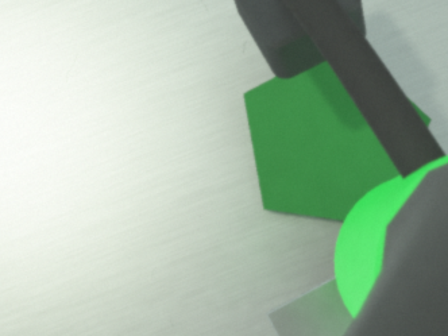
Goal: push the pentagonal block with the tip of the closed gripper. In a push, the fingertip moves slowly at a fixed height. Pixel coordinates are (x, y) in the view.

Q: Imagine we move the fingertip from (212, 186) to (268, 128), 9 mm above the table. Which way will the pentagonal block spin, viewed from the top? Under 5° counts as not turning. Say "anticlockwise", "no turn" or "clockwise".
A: clockwise
